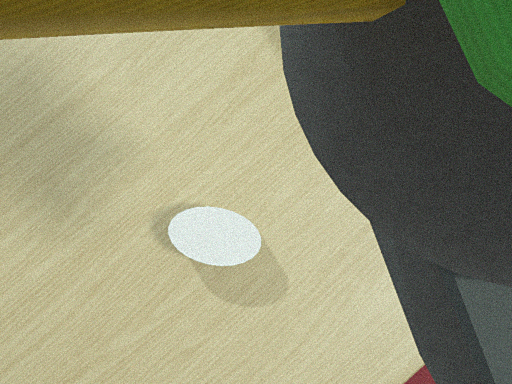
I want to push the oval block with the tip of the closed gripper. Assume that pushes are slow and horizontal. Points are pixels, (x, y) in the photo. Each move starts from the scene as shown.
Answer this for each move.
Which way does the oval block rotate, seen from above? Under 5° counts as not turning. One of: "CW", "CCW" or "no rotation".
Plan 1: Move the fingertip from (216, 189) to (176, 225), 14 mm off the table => CCW
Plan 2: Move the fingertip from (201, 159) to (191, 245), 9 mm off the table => CCW
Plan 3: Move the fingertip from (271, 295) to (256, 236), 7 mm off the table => CCW
